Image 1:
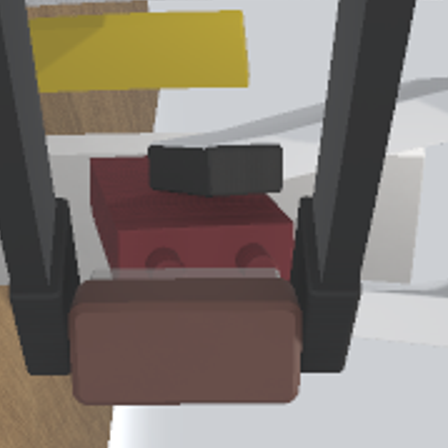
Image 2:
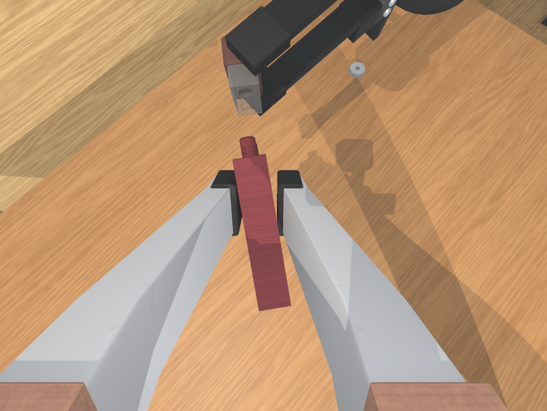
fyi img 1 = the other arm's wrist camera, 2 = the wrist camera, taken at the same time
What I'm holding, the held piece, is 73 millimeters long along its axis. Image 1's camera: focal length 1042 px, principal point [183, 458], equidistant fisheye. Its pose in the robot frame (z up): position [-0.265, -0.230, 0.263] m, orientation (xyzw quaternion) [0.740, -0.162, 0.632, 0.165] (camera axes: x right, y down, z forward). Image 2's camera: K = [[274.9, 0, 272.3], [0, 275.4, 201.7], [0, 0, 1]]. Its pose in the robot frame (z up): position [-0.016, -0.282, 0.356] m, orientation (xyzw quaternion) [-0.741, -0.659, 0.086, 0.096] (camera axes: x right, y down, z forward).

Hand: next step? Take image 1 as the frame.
Swing the held piece's tail end 9° right and 3° farther from the camera, pivoting on its tip. Shift the held piece 5.9 mm left and 1.7 mm closer to the camera. Then guide it straight in.
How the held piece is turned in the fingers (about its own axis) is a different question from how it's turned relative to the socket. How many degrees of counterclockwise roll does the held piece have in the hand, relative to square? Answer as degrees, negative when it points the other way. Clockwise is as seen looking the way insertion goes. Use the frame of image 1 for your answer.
0
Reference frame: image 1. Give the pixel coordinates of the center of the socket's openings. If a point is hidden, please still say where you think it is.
[185, 305]
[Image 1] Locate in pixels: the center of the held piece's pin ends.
[216, 275]
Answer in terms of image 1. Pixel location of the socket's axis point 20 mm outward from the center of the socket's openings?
[184, 272]
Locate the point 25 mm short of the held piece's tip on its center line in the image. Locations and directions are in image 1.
[193, 236]
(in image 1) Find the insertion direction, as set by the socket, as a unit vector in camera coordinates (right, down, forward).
[0.00, 0.45, -0.89]
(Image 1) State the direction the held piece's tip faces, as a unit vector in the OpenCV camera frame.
[0.17, 0.49, -0.86]
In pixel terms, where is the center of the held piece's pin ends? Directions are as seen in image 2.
[248, 141]
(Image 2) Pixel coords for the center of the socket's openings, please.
[247, 101]
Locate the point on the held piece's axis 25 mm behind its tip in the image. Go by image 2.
[257, 193]
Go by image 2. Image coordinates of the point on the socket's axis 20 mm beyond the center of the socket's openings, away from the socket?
[252, 140]
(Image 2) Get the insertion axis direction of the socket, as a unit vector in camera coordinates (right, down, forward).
[-0.12, -0.99, 0.10]
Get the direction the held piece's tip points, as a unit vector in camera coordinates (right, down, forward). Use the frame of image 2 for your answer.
[-0.17, -0.98, -0.06]
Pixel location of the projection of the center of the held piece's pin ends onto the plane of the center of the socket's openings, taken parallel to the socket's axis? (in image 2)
[243, 96]
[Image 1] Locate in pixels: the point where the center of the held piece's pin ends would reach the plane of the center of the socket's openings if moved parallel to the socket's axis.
[220, 312]
